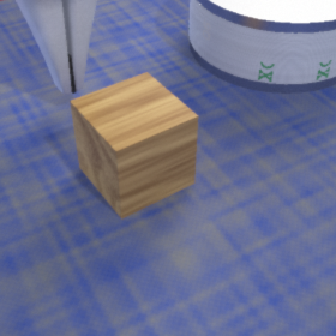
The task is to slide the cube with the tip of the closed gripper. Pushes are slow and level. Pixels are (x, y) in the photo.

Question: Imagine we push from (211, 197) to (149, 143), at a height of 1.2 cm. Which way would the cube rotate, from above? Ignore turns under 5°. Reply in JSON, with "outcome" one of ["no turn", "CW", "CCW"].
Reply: {"outcome": "CCW"}
